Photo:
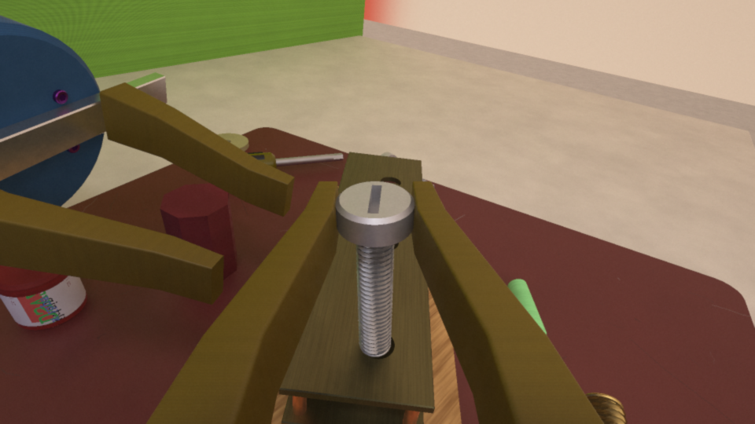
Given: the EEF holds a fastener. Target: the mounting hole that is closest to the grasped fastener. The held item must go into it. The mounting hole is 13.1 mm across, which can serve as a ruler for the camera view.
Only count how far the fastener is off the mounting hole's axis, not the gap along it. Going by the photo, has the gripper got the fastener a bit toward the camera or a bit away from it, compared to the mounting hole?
A bit toward the camera, 1.0 mm.
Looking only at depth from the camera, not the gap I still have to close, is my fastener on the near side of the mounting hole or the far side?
It's on the near side.
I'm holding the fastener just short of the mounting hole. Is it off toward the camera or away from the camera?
It's off toward the camera.
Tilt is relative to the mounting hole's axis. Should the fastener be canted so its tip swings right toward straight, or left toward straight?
Left
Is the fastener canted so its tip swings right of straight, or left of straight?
Right
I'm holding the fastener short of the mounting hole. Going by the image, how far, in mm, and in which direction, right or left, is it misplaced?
0.9 mm, left
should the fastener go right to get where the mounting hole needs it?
yes
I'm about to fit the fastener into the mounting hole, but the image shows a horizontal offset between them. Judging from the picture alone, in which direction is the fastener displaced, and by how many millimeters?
Left, 0.9 mm.
